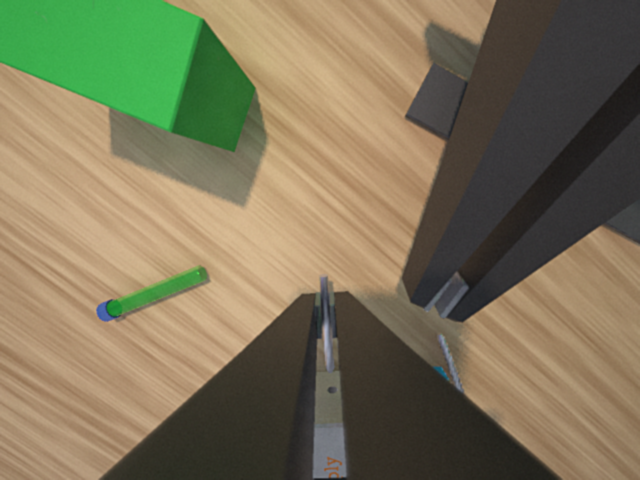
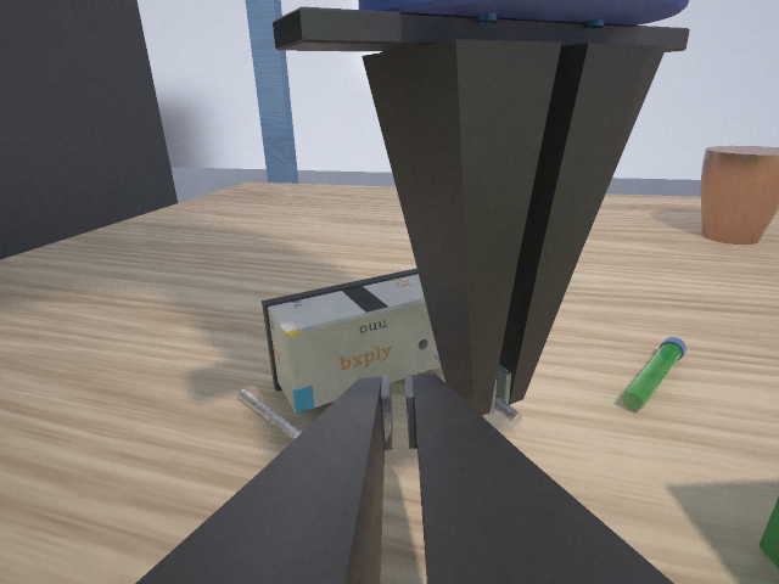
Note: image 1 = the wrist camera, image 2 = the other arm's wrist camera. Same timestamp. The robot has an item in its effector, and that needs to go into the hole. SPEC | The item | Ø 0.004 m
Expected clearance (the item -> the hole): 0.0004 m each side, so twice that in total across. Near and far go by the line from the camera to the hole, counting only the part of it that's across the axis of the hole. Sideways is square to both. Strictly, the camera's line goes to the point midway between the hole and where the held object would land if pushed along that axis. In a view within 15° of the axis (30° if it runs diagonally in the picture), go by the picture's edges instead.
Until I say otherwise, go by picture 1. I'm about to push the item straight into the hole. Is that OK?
Yes. It's lined up and straight, so push it straight in.
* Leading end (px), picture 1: (330, 371)
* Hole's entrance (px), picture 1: (332, 389)
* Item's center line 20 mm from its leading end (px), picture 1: (327, 332)
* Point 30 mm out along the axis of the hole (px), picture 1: (328, 332)
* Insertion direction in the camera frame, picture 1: [0.07, 0.98, 0.20]
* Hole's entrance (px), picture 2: (423, 344)
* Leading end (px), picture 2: (436, 354)
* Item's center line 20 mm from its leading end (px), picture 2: (466, 377)
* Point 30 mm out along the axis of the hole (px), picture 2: (465, 379)
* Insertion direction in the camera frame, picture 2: [-0.47, -0.34, 0.82]
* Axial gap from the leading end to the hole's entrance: 10 mm
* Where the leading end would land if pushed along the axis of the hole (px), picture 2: (423, 343)
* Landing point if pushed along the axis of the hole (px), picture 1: (331, 390)
